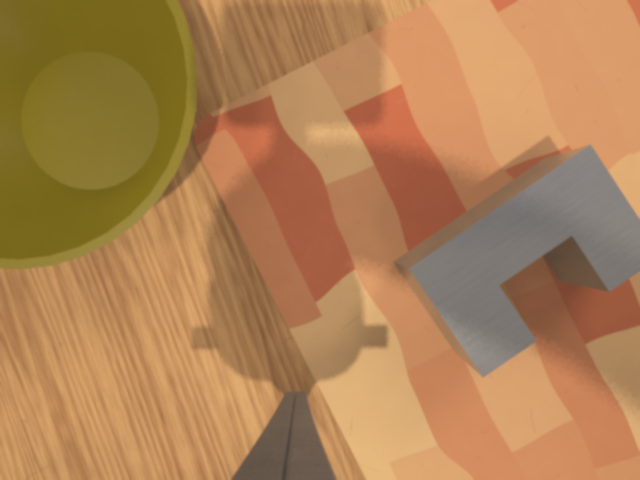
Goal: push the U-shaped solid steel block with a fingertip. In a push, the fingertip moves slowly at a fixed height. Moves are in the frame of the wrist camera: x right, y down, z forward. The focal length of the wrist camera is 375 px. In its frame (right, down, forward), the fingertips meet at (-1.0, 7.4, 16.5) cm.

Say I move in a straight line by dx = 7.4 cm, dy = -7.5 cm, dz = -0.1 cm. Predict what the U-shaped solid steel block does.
It slides, and turns clockwise by about 20° (seen from above).

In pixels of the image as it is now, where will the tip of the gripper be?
(465, 239)
